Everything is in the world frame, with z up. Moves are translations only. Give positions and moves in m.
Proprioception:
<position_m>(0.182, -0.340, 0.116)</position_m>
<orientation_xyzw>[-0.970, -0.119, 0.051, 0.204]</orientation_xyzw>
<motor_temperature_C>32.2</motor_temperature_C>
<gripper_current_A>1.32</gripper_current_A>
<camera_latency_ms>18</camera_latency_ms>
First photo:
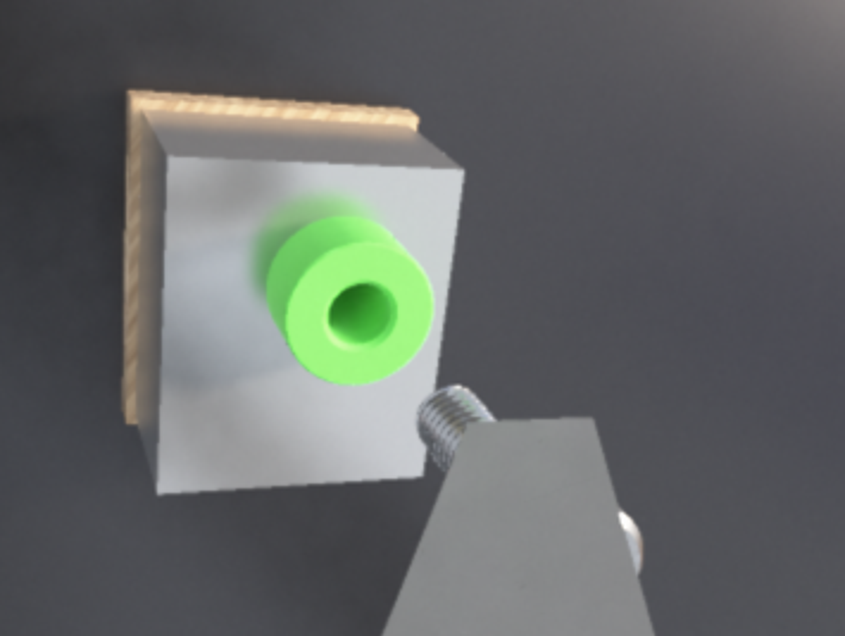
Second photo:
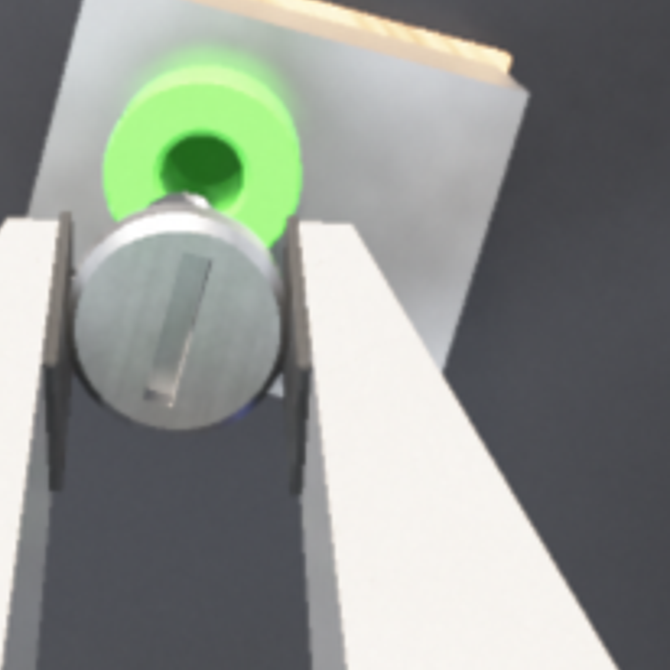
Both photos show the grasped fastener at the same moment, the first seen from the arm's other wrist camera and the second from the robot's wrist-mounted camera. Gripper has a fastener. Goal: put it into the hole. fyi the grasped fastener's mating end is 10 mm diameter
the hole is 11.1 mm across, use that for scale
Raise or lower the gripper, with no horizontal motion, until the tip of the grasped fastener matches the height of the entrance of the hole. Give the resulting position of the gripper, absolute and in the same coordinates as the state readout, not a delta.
(0.182, -0.340, 0.077)
